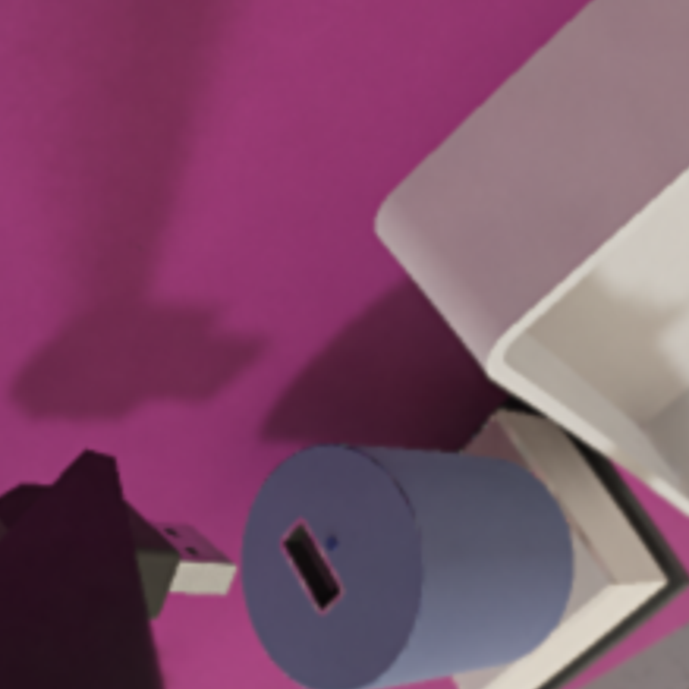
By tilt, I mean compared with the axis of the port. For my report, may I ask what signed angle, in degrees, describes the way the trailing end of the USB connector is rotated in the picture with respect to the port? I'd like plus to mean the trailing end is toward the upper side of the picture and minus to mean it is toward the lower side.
+5°

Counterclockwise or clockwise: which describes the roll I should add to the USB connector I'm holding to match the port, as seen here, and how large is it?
Clockwise, 23°.

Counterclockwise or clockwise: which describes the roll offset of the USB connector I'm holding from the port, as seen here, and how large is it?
Counterclockwise, 23°.

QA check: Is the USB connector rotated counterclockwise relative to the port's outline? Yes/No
Yes

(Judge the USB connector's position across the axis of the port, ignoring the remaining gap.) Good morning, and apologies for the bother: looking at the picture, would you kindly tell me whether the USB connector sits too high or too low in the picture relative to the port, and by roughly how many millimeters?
Too high, by 1.8 mm

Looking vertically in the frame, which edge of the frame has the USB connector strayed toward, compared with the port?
The top edge

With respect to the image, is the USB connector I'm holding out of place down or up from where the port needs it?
up

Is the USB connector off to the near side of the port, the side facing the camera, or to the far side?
far

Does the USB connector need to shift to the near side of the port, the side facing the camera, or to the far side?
near

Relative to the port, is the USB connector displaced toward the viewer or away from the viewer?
Away from the viewer
